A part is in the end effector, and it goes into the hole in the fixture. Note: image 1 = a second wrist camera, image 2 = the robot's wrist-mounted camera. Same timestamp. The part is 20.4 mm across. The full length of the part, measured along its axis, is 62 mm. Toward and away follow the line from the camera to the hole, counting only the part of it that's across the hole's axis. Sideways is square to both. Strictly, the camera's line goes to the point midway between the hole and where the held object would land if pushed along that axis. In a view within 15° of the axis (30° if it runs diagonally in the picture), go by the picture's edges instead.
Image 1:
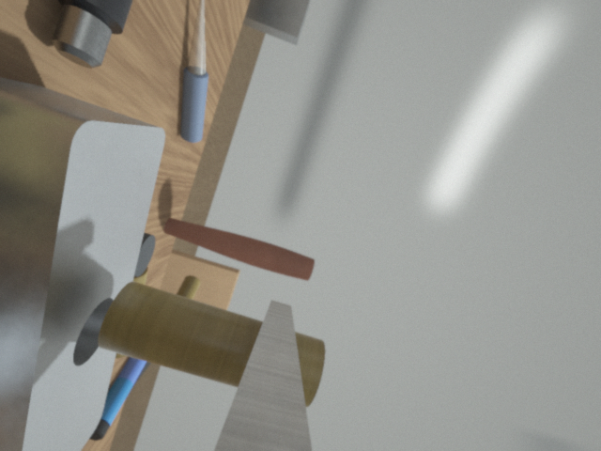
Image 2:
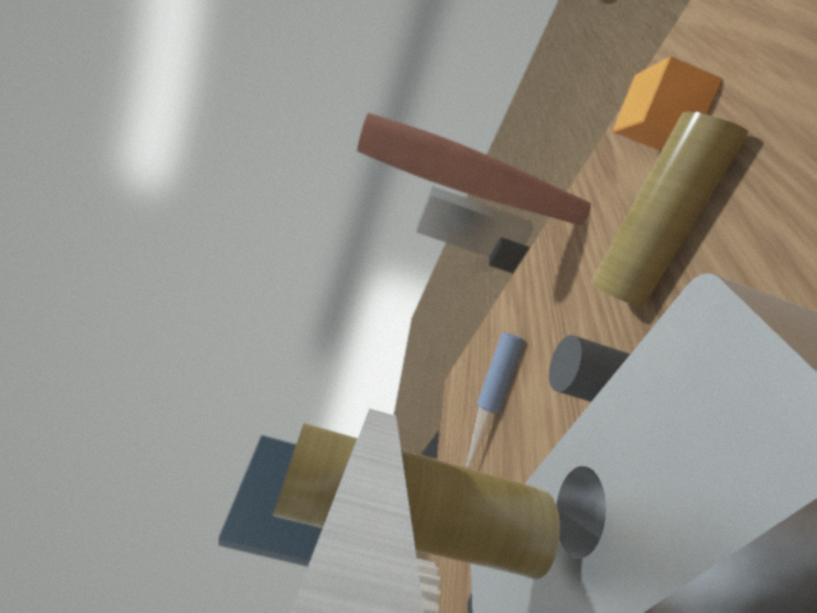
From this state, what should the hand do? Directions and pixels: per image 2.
Move the part 7 mm toward the top of the picture and 7 mm to the near side. Then push it straight in.
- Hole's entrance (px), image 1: [95, 330]
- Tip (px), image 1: [119, 313]
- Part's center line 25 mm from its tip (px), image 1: [200, 338]
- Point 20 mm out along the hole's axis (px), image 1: [159, 347]
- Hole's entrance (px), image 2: [578, 510]
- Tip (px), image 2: [536, 532]
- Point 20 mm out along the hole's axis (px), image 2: [502, 489]
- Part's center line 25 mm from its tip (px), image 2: [442, 507]
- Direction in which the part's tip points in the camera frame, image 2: [0.94, 0.31, 0.15]
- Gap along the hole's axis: 7 mm
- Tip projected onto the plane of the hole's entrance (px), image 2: [560, 538]
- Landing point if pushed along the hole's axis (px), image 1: [97, 307]
